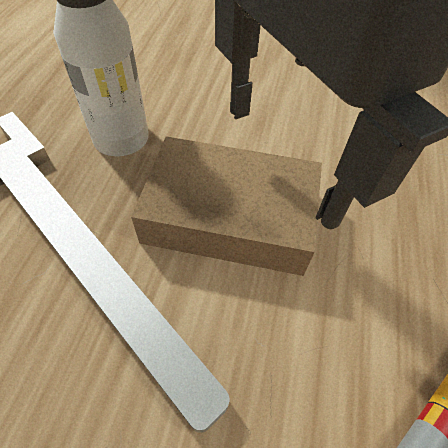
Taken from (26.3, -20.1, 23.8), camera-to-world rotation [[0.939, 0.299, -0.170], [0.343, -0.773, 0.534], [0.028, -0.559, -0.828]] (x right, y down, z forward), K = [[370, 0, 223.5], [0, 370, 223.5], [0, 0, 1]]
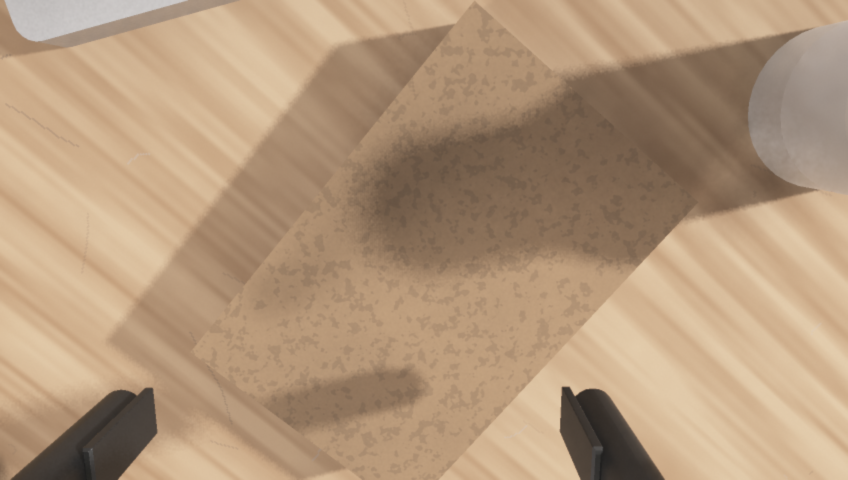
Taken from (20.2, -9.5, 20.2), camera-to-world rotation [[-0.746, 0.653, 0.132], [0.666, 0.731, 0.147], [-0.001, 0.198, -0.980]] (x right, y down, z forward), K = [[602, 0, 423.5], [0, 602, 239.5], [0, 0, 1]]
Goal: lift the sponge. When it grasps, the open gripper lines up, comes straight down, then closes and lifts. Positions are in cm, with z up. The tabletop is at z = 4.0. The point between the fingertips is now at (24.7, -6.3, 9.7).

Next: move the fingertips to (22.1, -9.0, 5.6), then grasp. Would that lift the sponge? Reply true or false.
false

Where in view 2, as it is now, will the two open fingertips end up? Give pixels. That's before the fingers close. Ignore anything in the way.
(225, 186) and (536, 185)
